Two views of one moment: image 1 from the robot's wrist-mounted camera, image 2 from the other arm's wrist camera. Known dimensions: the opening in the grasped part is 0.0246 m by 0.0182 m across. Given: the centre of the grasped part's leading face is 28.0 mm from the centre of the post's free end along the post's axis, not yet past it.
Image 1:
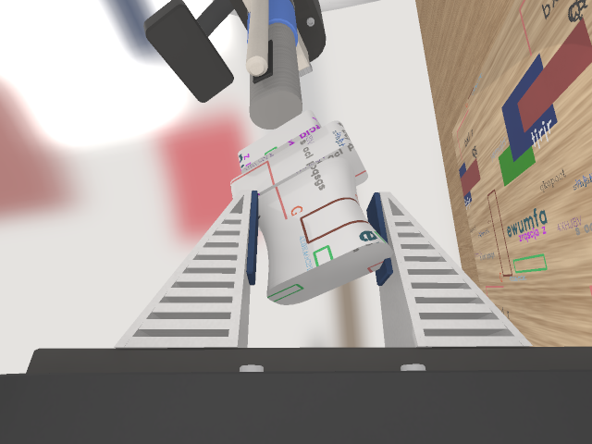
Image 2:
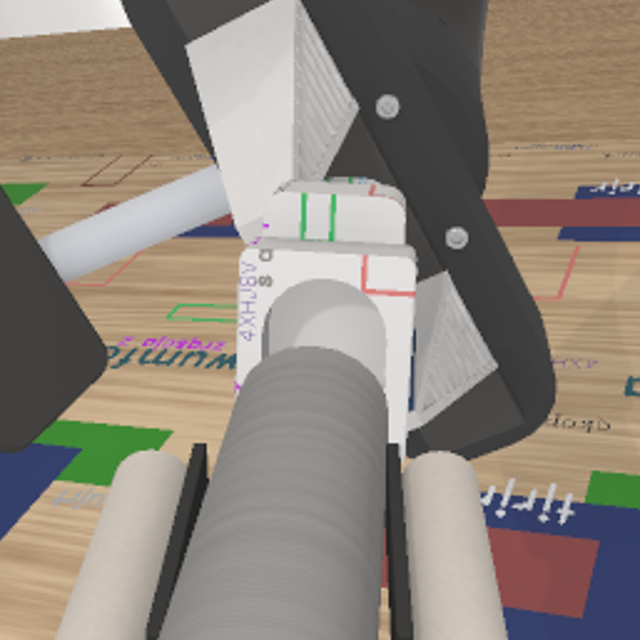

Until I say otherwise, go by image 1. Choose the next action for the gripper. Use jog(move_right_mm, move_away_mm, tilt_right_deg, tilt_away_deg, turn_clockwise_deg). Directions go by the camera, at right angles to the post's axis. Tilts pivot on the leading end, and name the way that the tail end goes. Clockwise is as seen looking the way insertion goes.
jog(-4.1, 3.3, -10, 5, 2)
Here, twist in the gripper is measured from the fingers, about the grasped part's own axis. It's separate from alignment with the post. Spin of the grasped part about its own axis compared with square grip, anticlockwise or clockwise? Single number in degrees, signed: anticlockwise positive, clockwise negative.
30
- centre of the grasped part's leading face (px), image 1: (288, 152)
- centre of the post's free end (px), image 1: (276, 111)
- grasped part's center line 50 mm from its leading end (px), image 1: (324, 261)
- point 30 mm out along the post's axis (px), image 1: (278, 162)
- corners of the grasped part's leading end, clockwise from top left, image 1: (235, 152), (310, 107), (336, 151), (270, 188)
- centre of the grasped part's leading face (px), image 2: (323, 360)
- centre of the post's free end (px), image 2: (312, 436)
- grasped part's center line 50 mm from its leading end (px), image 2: (345, 280)
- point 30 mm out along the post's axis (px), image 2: (333, 323)
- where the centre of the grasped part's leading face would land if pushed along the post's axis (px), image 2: (302, 472)
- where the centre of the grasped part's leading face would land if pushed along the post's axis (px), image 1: (284, 104)
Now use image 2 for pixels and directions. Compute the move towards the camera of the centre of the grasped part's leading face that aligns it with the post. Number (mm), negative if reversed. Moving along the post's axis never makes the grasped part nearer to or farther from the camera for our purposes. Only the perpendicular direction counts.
5.2
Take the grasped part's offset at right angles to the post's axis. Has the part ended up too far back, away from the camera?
Yes
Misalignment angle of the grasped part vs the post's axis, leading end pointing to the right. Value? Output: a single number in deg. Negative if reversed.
-2
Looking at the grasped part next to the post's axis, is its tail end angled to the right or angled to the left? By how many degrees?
right, 2 degrees
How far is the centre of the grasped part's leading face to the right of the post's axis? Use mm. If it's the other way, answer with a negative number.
-0.4
